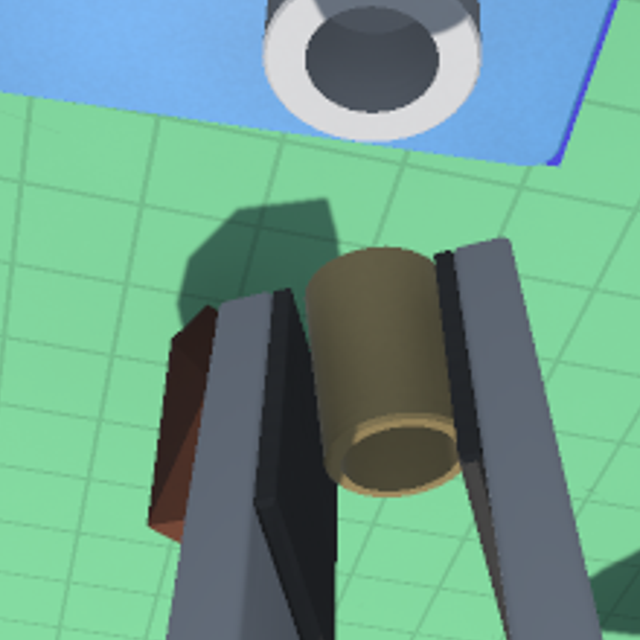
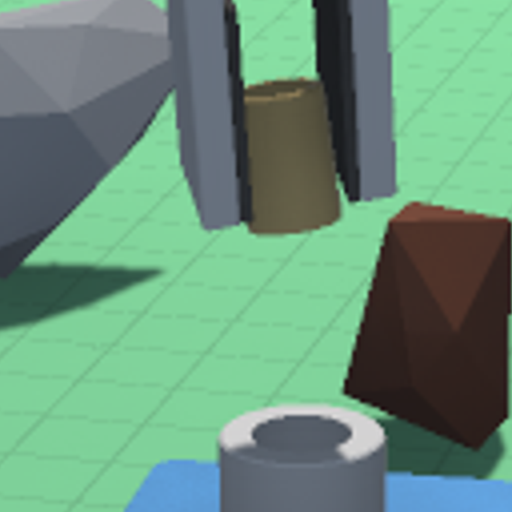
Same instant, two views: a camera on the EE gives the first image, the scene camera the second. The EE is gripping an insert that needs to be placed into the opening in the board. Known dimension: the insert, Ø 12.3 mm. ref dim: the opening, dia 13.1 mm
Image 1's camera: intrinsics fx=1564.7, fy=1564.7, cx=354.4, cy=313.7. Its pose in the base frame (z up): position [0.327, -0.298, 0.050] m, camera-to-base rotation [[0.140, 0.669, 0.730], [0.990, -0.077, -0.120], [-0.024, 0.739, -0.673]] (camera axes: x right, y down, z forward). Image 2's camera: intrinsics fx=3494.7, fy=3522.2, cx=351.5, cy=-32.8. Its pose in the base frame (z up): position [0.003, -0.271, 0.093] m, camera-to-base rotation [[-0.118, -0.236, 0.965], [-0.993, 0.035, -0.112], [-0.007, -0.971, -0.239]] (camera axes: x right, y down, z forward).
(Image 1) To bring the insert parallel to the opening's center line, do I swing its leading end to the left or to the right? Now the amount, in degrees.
Right, 8 degrees
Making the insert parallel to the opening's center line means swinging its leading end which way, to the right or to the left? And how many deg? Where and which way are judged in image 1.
Right, 8 degrees
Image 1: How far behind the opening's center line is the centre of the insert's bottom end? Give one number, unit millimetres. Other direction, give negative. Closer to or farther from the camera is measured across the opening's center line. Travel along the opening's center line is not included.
4.2
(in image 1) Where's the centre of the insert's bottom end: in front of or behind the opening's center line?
Behind
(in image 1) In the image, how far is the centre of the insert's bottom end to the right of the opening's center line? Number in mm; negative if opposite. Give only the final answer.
0.7
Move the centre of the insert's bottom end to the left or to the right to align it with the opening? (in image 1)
Left
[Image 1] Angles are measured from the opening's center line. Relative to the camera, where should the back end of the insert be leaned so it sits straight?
Toward the camera
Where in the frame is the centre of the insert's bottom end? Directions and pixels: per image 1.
(374, 292)
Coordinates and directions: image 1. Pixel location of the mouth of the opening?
(372, 61)
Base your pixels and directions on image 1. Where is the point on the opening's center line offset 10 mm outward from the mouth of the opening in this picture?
(370, 129)
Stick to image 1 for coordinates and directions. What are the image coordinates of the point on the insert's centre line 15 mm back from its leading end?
(396, 434)
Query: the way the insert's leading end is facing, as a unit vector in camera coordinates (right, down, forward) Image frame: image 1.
[-0.11, -0.78, 0.61]
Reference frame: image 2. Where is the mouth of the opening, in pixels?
(301, 433)
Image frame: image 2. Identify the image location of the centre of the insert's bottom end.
(295, 222)
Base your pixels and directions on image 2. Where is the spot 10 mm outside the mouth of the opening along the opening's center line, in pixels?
(300, 359)
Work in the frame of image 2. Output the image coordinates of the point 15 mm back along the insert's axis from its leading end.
(277, 107)
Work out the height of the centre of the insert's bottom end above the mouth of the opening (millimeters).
26.8 mm
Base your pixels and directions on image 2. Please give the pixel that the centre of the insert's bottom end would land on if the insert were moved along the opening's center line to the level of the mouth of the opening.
(297, 421)
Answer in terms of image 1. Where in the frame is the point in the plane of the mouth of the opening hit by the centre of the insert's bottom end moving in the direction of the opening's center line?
(378, 95)
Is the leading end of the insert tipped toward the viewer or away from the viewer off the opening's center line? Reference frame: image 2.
Toward
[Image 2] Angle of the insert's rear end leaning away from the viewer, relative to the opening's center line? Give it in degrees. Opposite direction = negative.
5
